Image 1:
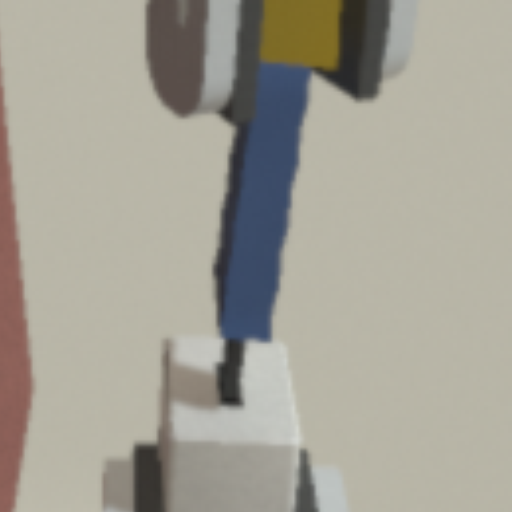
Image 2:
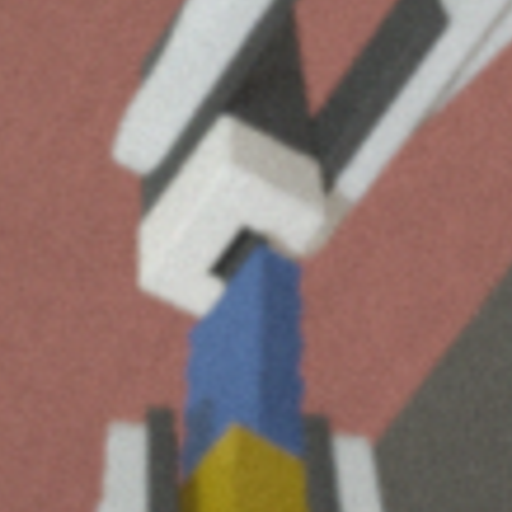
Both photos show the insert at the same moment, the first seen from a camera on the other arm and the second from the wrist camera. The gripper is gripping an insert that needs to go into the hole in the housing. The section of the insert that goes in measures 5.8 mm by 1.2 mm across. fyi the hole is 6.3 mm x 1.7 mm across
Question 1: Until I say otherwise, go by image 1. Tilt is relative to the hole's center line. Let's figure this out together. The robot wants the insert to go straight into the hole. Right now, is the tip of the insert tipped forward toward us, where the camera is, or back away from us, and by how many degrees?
Forward toward us, 1.6 degrees.
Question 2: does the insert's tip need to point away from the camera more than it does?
yes
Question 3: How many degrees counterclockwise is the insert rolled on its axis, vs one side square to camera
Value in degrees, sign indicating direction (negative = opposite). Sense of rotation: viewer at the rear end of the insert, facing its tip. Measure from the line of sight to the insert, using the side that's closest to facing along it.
7.4
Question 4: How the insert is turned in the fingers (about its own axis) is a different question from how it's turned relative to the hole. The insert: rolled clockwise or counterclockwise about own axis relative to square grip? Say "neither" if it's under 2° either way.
Clockwise
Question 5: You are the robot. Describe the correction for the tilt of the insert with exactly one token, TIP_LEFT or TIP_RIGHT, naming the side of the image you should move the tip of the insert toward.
TIP_RIGHT
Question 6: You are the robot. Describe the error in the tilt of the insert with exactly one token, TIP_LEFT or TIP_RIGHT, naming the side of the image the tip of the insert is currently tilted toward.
TIP_LEFT
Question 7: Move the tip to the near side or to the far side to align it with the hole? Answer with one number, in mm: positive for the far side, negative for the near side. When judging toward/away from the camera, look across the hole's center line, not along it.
2
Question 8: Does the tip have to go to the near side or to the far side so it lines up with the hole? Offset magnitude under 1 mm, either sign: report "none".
Far side
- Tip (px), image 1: [229, 381]
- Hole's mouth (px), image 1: [229, 384]
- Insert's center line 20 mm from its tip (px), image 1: [259, 177]
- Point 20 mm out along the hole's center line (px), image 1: [244, 184]
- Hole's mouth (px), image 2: [232, 253]
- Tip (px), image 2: [246, 249]
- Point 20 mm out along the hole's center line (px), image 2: [242, 394]
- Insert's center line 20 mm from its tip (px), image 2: [242, 388]
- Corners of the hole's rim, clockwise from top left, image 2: [243, 225], [258, 233], [222, 280], [207, 273]
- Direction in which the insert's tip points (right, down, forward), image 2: [0.08, -0.40, 0.91]
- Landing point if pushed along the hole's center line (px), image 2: [245, 240]
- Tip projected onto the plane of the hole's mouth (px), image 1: [228, 396]
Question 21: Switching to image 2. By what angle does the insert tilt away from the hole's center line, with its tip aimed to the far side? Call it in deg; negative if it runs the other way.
1.1
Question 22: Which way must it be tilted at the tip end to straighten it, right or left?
left
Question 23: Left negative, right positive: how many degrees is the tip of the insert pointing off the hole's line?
3.6°
